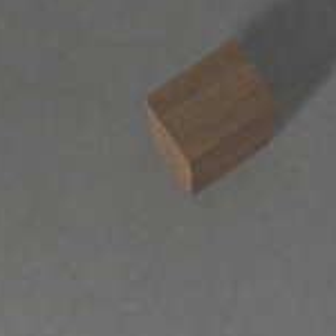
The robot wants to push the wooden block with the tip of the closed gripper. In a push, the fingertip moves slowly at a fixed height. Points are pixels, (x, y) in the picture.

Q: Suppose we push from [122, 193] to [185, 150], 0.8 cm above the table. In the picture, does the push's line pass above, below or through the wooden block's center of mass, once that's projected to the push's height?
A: Through it

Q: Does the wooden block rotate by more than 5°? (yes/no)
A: no
